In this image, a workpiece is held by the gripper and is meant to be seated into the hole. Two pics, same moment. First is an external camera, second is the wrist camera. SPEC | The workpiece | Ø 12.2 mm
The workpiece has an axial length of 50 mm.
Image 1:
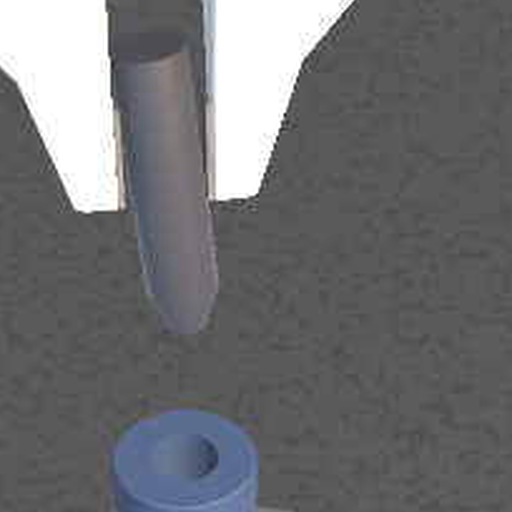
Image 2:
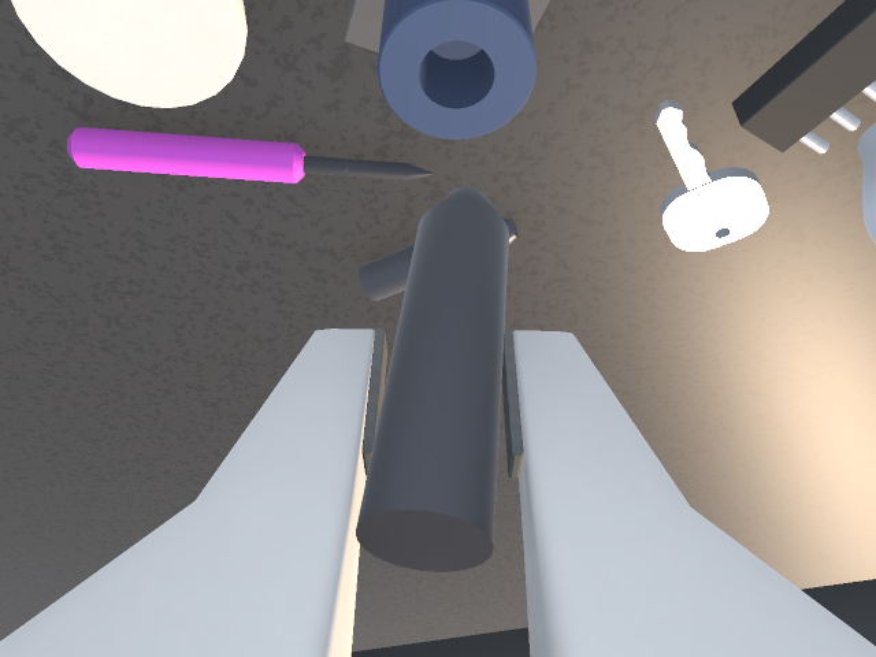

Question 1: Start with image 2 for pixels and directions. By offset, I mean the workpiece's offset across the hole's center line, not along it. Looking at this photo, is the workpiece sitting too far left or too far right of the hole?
It's sitting too far right.

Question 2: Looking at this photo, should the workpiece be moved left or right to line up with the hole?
It should be moved left.

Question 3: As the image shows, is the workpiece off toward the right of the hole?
Yes

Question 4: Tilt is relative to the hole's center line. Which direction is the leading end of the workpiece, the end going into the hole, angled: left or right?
right

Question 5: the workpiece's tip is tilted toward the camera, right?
no

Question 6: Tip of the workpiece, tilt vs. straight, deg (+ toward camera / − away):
-7.6°

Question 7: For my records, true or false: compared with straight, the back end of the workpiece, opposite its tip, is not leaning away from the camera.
True
